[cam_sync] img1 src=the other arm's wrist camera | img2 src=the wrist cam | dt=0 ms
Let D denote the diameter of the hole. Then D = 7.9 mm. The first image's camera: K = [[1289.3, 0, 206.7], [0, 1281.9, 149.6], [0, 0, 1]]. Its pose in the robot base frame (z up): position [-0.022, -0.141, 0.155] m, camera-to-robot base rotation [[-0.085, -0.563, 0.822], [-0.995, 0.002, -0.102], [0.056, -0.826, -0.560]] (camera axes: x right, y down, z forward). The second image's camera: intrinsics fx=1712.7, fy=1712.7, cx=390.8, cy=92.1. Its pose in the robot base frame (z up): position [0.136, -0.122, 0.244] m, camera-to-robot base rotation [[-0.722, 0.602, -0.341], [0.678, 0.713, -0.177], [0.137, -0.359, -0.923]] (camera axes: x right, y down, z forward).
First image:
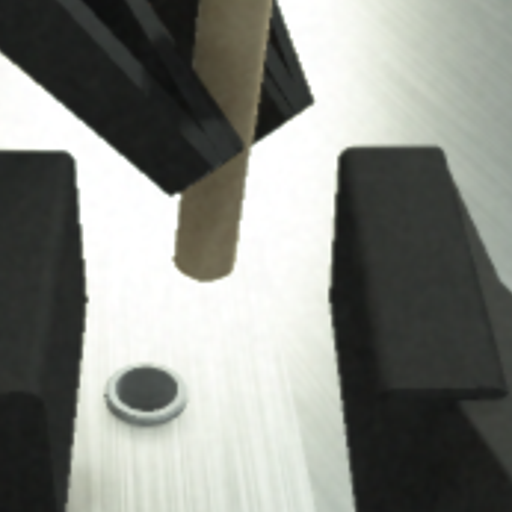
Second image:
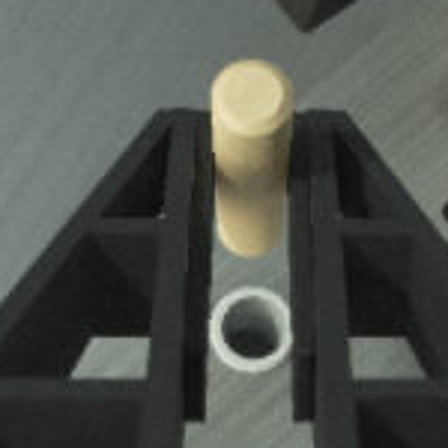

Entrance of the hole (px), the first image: [146, 388]
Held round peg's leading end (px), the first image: [203, 268]
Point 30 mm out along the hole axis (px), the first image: [154, 196]
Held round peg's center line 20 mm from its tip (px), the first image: [221, 119]
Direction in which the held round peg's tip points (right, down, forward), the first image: [-0.10, 0.85, 0.52]
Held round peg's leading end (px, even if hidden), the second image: [251, 227]
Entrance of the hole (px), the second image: [253, 327]
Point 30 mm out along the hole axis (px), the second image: [271, 261]
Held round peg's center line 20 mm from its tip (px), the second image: [251, 167]
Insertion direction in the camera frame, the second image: [-0.14, 0.36, 0.92]
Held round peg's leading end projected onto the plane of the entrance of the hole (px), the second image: [240, 278]
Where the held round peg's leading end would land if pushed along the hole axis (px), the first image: [193, 403]
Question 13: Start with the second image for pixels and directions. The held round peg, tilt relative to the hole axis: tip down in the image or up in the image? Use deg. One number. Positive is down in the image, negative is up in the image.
0
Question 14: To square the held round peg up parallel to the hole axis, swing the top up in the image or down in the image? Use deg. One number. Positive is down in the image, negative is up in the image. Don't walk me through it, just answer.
0
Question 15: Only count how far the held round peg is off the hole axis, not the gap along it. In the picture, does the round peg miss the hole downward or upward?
It misses upward in the picture.
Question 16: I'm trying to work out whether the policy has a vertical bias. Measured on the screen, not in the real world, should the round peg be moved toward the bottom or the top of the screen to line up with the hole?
Bottom
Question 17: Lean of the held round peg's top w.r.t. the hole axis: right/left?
Left
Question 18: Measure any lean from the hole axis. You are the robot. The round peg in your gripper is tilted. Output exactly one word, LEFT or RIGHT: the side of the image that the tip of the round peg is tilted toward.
RIGHT
